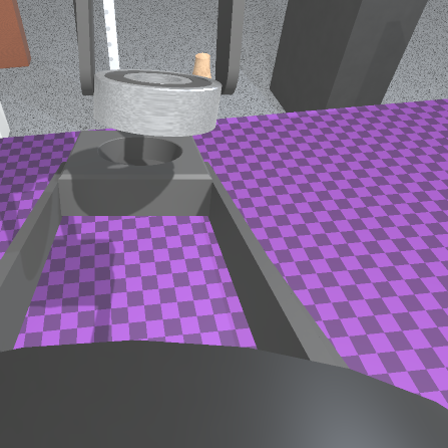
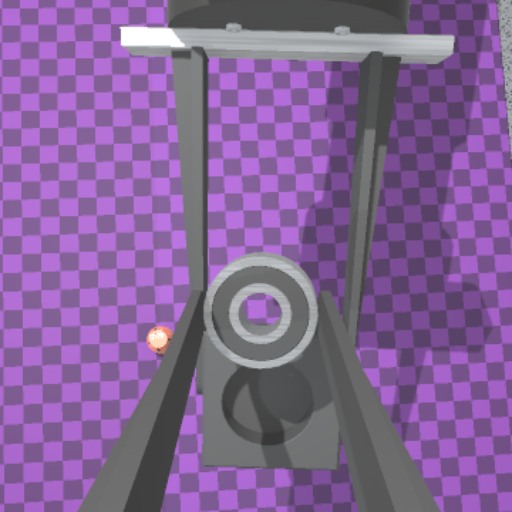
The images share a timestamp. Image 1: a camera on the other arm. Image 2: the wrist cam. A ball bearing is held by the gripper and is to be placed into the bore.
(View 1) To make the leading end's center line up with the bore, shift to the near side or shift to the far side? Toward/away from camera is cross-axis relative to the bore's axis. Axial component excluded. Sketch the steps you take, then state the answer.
View 1: leading end at [154, 118], bore at [139, 149]
View 2: leading end at [262, 306], bore at [268, 403]
Let g be the gap along the axis, d the offset away from view 1's camera, and s the offset to the right in view 1
s ≈ 4.7 mm
In view 1 it looks 8.6 mm out along the axis: 0.94 g + 0.34 d - 0.01 s = 8.6
In view 2 it looks -30.2 mm out along the axis: 0.39 g + 0.92 d - 0.08 s = -30.2
Solving: g = 24.7 mm, d = -42.9 mm
Answer: Far side
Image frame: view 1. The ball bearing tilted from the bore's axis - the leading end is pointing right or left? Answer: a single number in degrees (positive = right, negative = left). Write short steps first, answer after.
Leading end at [154, 118]
10 mm back along its center line: [157, 82]
If it were straight, that would be at [155, 82]
The difference has a component of 2.4 px right
At about 3.72 px/mm, that's 2.4 / 3.72 = 0.6 mm
Its rear end leans asin(0.6 / 10) = 3° that way, so its leading end points left
Answer: -3
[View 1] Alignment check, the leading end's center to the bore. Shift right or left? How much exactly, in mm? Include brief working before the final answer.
Leading end at [154, 118], bore at [139, 149]
Gap along the axis ≈ 24.6 mm
Pushed straight in, it lands at [152, 196]
Its miss has a component of 13.1 px right
Scale that way ≈ 2.77 px/mm
Offset = 13.1 / 2.77 = 4.7 mm
Answer: Left, 4.7 mm
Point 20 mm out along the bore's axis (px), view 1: [140, 101]
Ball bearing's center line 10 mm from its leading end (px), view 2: [260, 313]
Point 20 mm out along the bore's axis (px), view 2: [268, 426]
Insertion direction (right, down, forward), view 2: [0.01, -0.22, 0.97]
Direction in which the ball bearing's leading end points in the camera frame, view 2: [0.08, -0.24, 0.97]
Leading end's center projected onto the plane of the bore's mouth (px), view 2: [262, 291]
